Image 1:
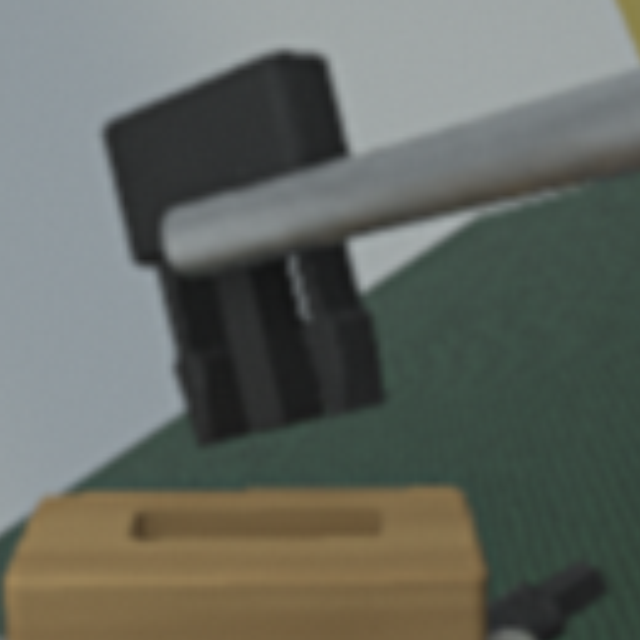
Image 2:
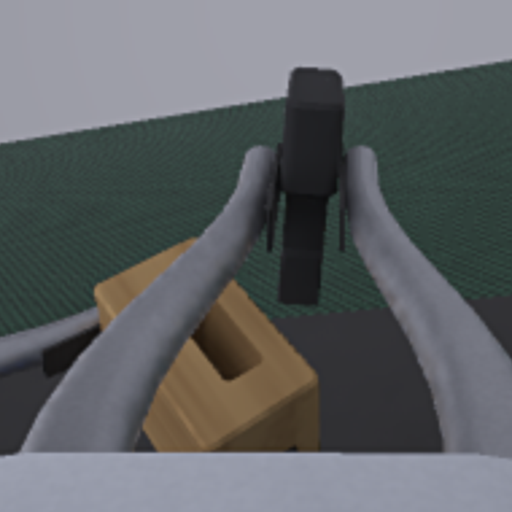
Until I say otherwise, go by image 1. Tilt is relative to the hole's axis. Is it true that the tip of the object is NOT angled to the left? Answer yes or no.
yes
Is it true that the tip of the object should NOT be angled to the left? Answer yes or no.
no
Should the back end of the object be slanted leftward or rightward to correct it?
It should be slanted rightward.
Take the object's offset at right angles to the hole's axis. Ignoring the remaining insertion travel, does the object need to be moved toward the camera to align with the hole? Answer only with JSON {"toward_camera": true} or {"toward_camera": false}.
{"toward_camera": true}
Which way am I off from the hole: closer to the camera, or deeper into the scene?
Deeper into the scene.
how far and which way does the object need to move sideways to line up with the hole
3.9 mm left
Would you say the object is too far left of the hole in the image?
No
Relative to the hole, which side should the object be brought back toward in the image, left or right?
Left
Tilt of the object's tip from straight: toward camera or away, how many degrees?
Toward, 17°
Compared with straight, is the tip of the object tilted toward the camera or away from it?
The tip is tilted 17° toward the camera.
